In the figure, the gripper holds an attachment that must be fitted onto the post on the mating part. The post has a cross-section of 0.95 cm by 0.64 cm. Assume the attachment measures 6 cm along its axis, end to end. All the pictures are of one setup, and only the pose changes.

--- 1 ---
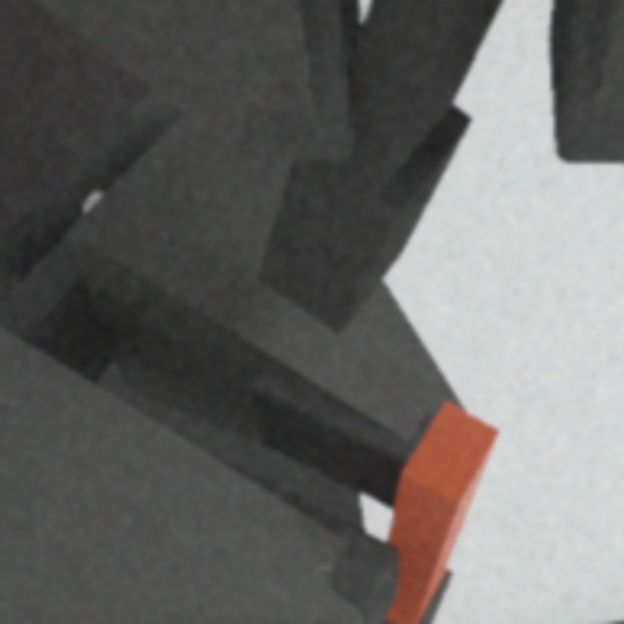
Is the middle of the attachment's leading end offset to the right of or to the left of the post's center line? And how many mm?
Left, 16 mm
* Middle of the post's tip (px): (452, 451)
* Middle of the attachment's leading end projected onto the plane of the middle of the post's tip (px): (332, 270)
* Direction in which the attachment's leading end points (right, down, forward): [-0.32, 0.43, 0.84]

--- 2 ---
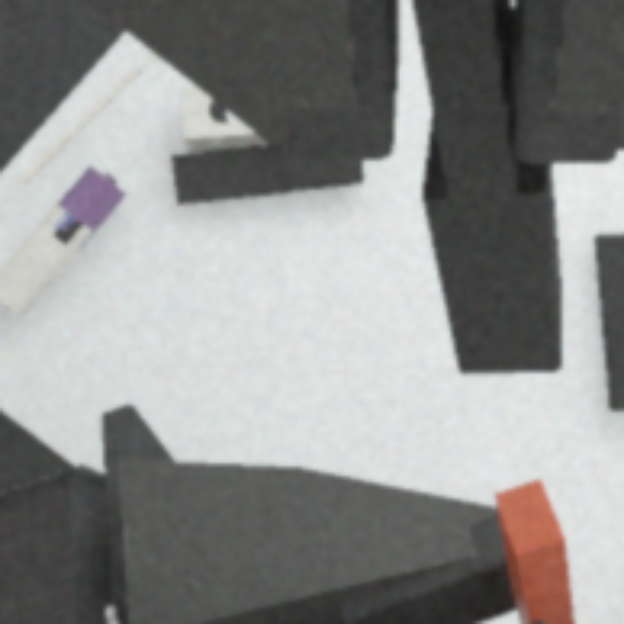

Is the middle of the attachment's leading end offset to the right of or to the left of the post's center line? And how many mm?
Right, 1 mm
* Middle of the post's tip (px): (528, 515)
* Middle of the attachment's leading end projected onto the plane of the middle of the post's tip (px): (534, 479)
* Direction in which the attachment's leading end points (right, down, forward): [0.12, 0.64, 0.76]

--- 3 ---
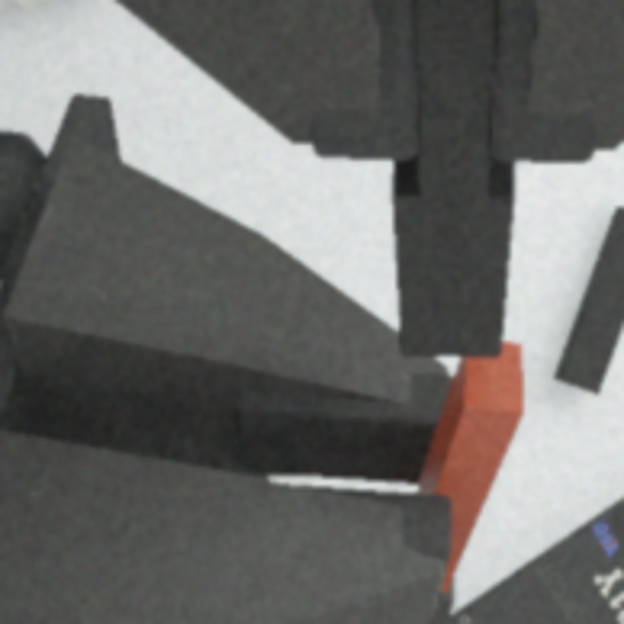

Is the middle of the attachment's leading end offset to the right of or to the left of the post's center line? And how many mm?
Left, 7 mm
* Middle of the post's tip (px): (494, 373)
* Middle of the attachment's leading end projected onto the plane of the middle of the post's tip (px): (446, 326)
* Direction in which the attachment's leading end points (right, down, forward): [-0.03, 0.58, 0.81]

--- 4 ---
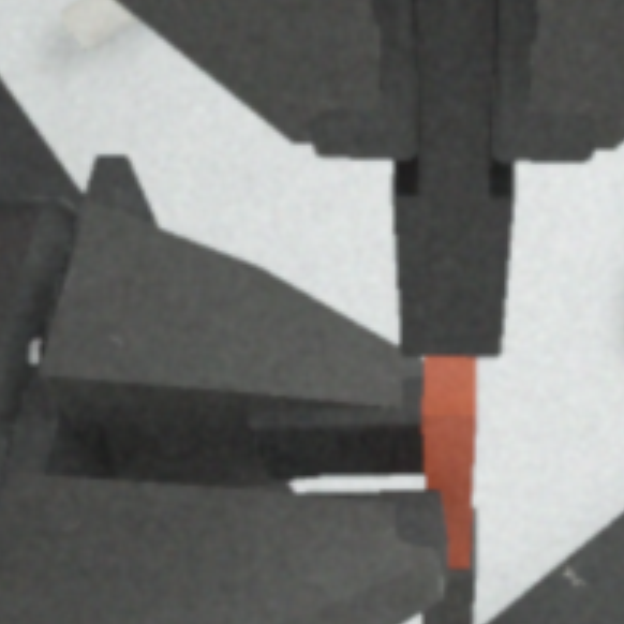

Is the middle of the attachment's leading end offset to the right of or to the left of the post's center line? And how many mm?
0 mm
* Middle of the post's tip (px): (451, 381)
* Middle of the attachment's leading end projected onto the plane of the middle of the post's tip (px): (451, 381)
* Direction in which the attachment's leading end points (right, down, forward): [-0.03, 0.58, 0.81]

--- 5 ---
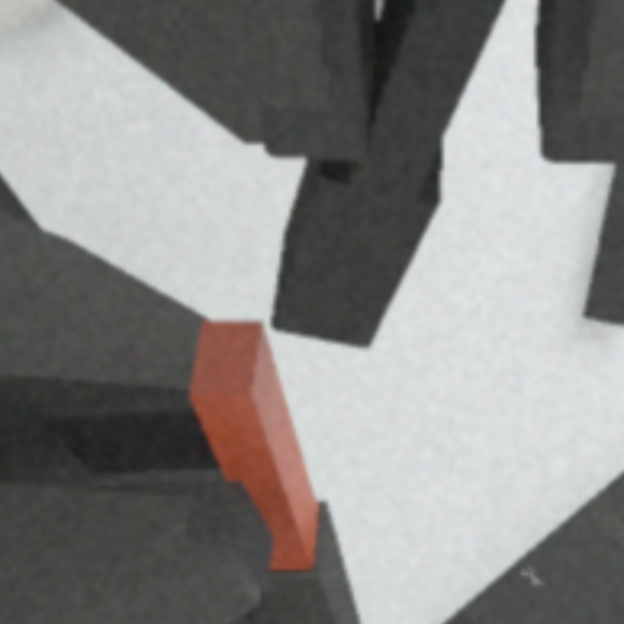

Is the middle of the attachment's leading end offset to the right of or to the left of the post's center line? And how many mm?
Right, 12 mm
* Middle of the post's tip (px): (226, 356)
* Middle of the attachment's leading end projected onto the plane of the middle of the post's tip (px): (328, 300)
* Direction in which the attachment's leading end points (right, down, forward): [-0.33, 0.52, 0.79]

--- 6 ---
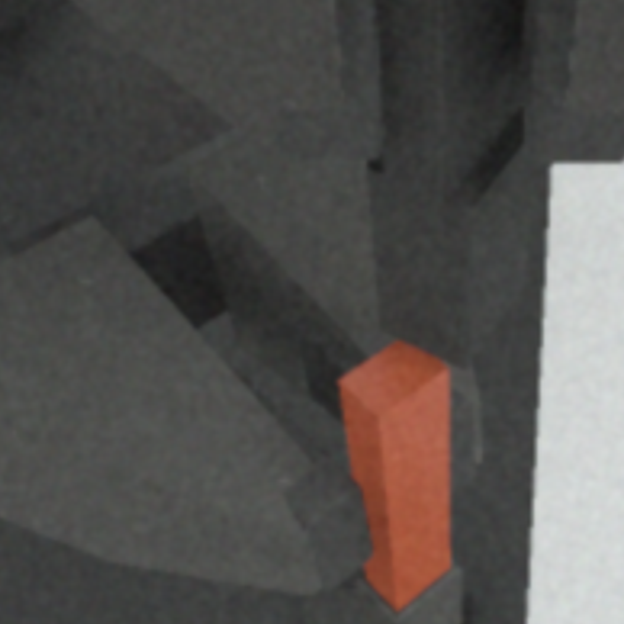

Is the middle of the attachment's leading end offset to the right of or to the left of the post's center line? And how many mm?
Right, 7 mm
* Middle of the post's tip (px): (394, 374)
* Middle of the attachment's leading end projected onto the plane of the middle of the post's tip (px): (453, 316)
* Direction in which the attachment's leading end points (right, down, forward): [-0.03, 0.58, 0.81]

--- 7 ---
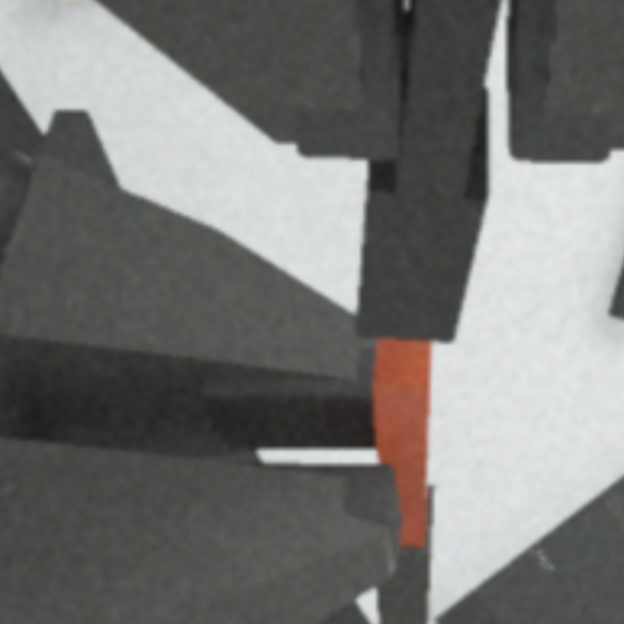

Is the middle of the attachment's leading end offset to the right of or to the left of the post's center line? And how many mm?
0 mm
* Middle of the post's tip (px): (404, 352)
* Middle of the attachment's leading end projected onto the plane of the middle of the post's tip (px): (407, 337)
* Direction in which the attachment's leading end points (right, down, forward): [-0.14, 0.51, 0.85]

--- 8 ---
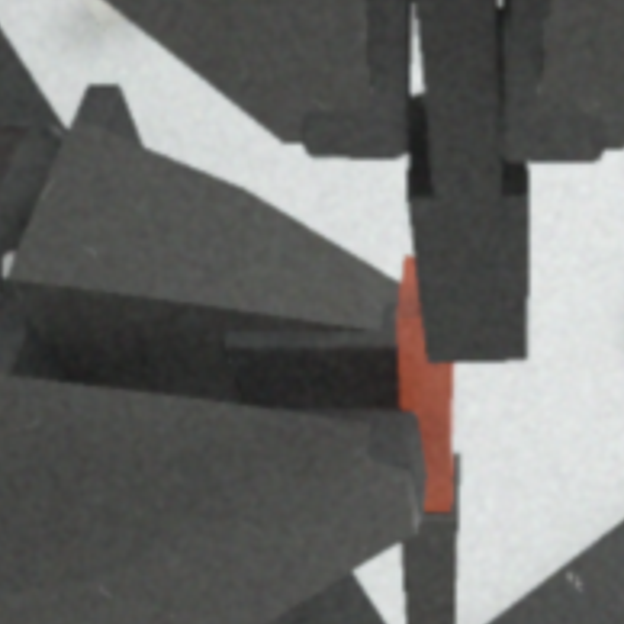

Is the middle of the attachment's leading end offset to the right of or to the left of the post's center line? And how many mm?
Right, 6 mm
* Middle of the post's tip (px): (428, 286)
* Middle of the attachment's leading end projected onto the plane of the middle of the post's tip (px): (476, 333)
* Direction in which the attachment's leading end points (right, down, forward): [0.04, 0.60, 0.80]
